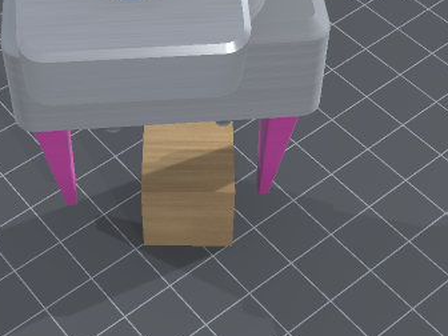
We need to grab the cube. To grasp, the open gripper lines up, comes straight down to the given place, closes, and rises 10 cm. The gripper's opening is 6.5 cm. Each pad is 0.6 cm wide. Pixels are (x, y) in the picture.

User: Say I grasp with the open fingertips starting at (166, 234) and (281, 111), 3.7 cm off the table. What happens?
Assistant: The fingers miss it, and close on air.
